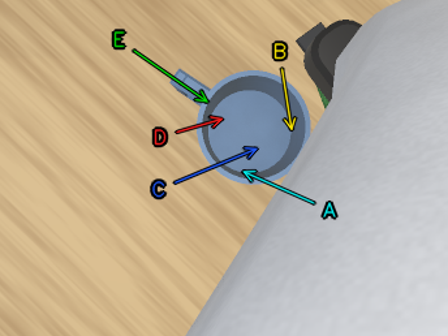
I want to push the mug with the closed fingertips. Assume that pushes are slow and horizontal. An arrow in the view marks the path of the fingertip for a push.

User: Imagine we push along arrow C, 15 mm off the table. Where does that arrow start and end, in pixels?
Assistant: From (174, 182) to (256, 148)

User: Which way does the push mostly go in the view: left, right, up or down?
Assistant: right

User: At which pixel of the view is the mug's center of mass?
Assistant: (244, 125)

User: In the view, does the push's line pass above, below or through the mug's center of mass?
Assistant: Below it

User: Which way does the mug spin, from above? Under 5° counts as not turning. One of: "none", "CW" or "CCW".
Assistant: CCW
